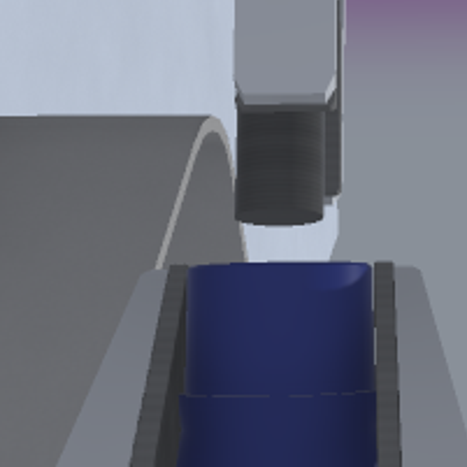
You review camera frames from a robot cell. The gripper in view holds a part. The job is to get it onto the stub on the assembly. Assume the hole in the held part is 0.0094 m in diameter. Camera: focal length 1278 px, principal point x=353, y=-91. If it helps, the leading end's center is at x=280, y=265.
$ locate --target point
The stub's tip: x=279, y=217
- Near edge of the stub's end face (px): x=279, y=208
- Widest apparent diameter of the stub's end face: 89 px
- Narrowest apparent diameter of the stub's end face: 18 px
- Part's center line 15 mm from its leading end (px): x=280, y=435
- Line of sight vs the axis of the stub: 79°
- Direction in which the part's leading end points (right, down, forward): [-0.02, -0.95, 0.30]
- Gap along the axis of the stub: 5.7 mm
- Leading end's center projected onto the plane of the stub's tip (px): x=281, y=204
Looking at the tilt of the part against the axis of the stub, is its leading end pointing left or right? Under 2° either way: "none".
none
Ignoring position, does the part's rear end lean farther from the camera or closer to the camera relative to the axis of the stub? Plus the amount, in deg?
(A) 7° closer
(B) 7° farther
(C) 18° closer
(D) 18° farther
B
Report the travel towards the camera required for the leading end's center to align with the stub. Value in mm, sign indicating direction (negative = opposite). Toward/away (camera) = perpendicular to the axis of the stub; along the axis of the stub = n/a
-6.0
